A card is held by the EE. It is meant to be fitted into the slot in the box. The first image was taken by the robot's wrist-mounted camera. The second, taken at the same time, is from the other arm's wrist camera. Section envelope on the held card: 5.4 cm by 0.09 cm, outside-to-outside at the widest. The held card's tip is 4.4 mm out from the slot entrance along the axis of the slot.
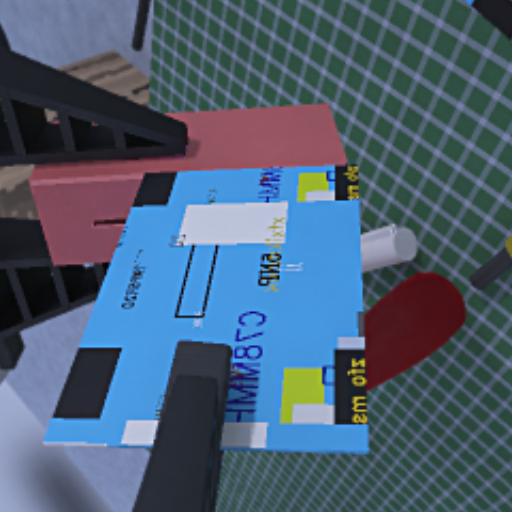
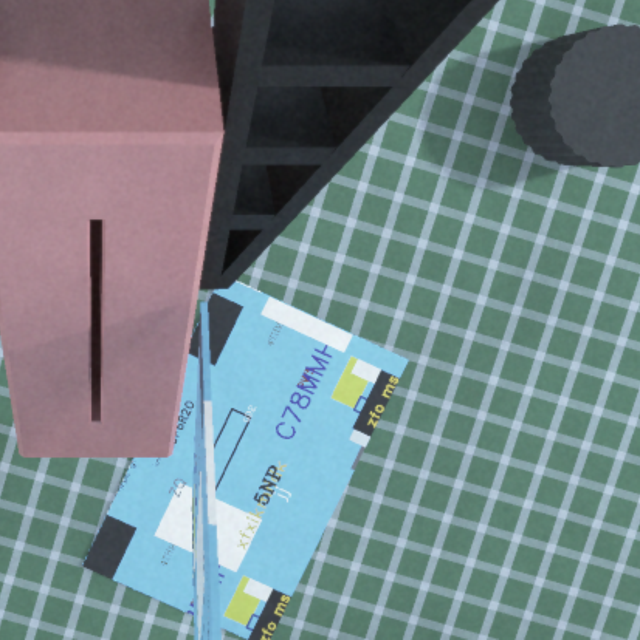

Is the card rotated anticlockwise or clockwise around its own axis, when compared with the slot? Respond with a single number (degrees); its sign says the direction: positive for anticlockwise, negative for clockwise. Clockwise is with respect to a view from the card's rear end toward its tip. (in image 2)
3
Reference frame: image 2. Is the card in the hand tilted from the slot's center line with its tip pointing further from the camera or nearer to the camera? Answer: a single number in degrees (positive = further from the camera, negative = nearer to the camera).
8
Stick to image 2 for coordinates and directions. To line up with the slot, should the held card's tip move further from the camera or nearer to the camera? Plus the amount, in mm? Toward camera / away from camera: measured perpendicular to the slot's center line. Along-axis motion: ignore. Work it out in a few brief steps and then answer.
Image 2: tip at (198, 417), slot at (96, 338)
Image 1: tip at (248, 170), slot at (192, 218)
Let g be the gap along the axis, d the offset away from image 2's camera, and s the offset to the right in image 2
s ≈ 14.4 mm
In image 2 it looks 11.8 mm out along the axis: 0.86 g + 0.5 d - 0.03 s = 11.8
In image 1 it looks 13.8 mm across the axis (right is positive): 0.98 d - 0.19 s = 13.8
Solving: g = 4.4 mm, d = 16.9 mm
So: 16.9 mm nearer
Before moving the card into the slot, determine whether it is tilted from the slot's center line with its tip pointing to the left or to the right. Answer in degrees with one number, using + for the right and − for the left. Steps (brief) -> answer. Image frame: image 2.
Tip at (198, 417)
30 mm back along its center line: (204, 616)
If it were straight, that would be at (213, 627)
The difference has a component of 10.4 px to the left
At about 7.73 px/mm, that's 10.4 / 7.73 = 1.3 mm
Its rear end leans asin(1.3 / 30) = 2° that way, so its tip points to the right
So: 2
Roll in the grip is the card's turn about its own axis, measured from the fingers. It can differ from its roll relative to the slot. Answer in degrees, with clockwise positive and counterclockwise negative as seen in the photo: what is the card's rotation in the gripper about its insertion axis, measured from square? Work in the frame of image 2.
-8°
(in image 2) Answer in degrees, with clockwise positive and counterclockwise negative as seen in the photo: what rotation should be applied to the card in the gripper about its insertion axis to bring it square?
+8°
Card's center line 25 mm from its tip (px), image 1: (238, 228)
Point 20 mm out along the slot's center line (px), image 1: (190, 260)
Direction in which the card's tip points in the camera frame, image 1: [0.11, -0.73, 0.68]
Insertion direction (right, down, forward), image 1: [-0.03, -0.69, 0.72]
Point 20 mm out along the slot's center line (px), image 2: (96, 475)
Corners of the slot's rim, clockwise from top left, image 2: (89, 225), (102, 225), (100, 421), (91, 421)
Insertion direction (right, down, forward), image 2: [0.00, -0.79, 0.61]
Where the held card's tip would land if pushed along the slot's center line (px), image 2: (196, 391)
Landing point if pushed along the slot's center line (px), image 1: (248, 161)
